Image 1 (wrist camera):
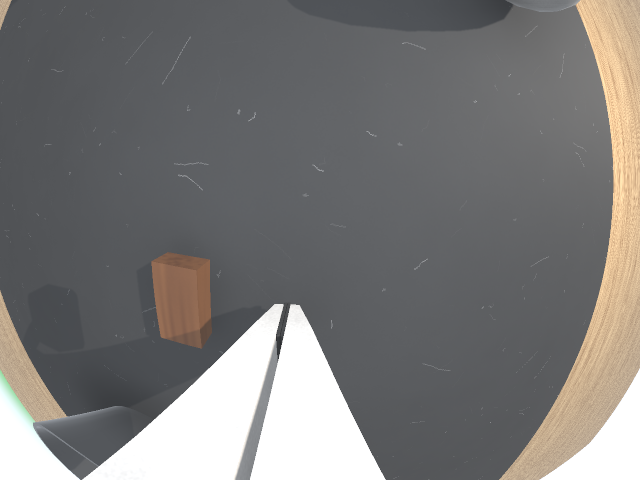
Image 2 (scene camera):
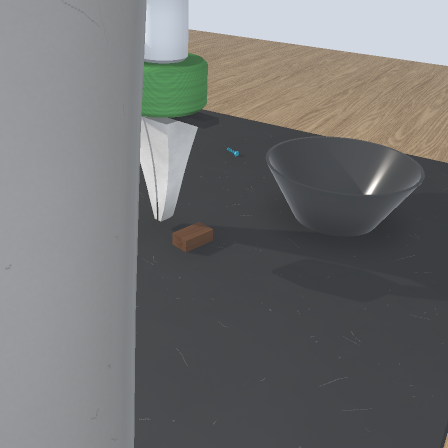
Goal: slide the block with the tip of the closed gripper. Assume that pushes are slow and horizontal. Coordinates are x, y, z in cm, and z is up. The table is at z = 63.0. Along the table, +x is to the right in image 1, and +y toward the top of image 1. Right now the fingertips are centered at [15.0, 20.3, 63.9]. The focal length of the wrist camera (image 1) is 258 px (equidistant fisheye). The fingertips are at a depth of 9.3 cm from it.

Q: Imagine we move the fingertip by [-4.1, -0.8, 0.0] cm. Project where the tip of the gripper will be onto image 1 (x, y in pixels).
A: [194, 332]

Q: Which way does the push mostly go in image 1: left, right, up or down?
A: left

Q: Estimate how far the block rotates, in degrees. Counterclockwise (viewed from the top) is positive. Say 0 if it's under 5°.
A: -25

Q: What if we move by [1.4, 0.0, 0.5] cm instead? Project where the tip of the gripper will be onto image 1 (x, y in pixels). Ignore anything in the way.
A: [326, 330]

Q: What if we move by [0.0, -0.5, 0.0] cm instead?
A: [289, 333]

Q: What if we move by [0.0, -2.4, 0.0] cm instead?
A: [291, 369]

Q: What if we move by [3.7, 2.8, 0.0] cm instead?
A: [392, 251]
